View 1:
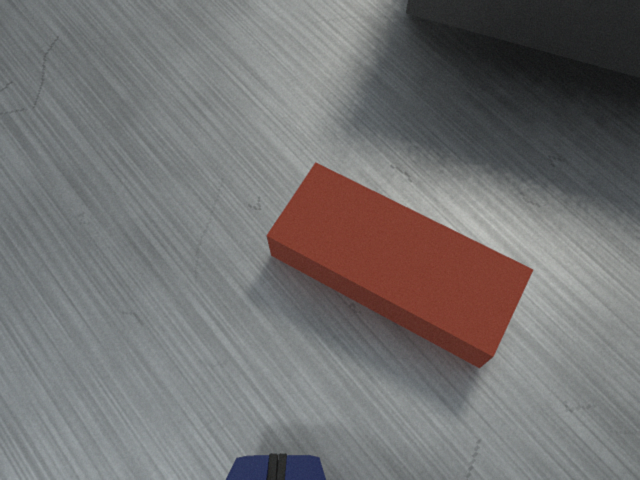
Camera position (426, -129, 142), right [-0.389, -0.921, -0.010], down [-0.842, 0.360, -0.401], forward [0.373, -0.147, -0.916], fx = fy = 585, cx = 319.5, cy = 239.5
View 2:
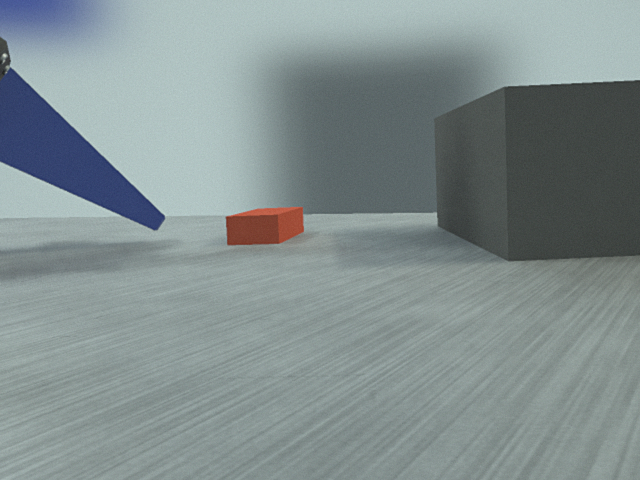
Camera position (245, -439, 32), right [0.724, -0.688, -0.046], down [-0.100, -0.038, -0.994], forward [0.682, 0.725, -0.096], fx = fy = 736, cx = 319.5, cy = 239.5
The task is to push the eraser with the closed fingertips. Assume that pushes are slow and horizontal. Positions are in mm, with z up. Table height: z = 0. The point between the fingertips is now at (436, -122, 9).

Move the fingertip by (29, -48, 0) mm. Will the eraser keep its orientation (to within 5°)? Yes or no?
No
